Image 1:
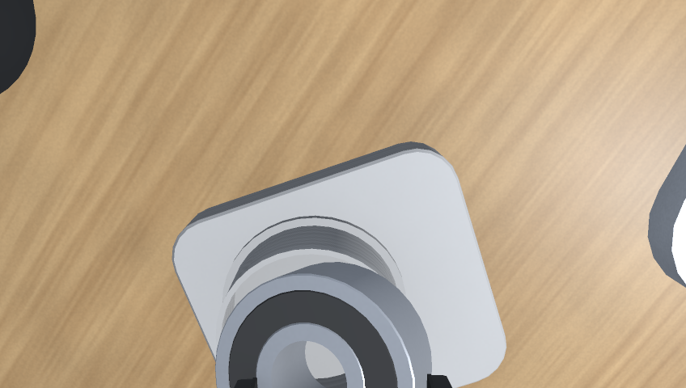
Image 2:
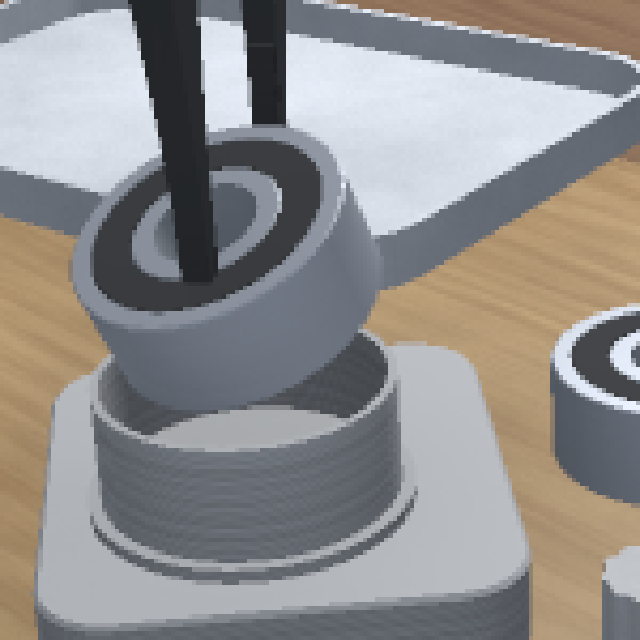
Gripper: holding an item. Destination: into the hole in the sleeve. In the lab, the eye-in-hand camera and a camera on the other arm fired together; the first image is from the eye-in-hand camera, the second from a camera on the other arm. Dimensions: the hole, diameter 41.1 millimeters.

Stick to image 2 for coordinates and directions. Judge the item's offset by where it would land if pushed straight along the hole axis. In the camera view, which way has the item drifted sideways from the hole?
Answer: To the right
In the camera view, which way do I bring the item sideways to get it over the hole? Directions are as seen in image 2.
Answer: To the left
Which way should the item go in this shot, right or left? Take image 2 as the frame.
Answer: It should go left.
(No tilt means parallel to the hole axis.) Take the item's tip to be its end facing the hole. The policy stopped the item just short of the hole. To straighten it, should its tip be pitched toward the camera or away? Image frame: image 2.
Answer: Its tip should be pitched toward the camera.
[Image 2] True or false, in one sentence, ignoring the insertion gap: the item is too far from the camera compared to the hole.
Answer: True, it is too far from the camera.
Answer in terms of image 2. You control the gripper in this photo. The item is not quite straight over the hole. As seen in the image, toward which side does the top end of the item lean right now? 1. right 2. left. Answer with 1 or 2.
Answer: 2
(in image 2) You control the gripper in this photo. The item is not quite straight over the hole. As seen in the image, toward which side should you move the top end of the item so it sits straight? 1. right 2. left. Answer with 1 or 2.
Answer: 1
